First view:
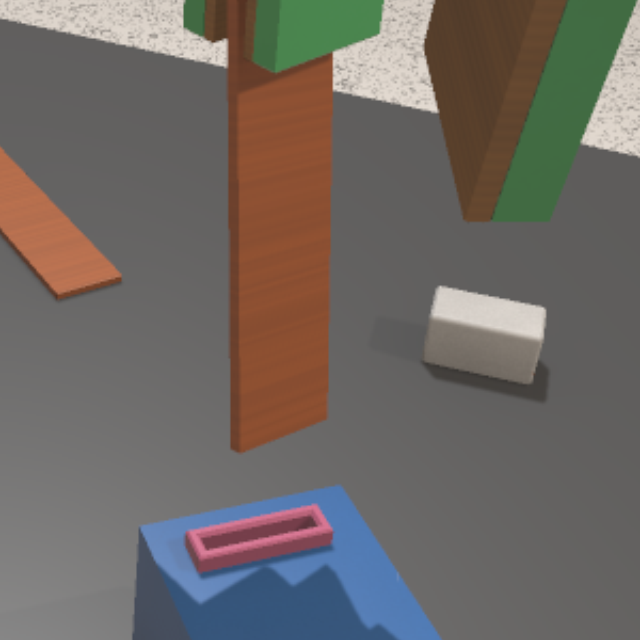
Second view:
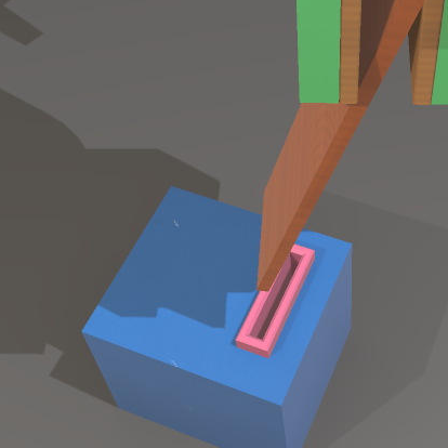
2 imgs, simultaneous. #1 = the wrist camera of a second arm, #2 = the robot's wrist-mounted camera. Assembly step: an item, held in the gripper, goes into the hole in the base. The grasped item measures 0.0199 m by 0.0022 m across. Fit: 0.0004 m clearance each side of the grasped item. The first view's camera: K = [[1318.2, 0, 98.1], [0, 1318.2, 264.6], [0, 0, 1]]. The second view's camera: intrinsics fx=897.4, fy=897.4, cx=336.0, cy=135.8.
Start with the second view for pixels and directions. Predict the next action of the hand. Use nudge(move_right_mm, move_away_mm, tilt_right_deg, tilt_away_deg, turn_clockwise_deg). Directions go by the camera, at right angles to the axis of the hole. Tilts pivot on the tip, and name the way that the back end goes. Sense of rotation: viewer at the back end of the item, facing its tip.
nudge(0.7, 1.1, -14, 10, 20)
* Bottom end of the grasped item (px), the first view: (280, 434)
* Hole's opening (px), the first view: (259, 529)
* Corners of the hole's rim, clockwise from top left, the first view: (200, 535), (311, 512), (318, 523), (206, 547)
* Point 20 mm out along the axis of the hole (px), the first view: (271, 441)
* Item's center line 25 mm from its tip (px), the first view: (280, 288)
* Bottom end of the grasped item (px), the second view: (266, 240)
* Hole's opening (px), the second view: (276, 292)
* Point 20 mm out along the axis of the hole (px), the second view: (269, 238)
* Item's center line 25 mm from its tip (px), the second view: (296, 176)
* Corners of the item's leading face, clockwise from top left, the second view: (263, 192), (275, 193), (268, 292), (256, 290)
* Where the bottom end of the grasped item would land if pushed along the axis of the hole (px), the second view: (273, 297)
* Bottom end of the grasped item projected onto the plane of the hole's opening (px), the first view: (267, 528)
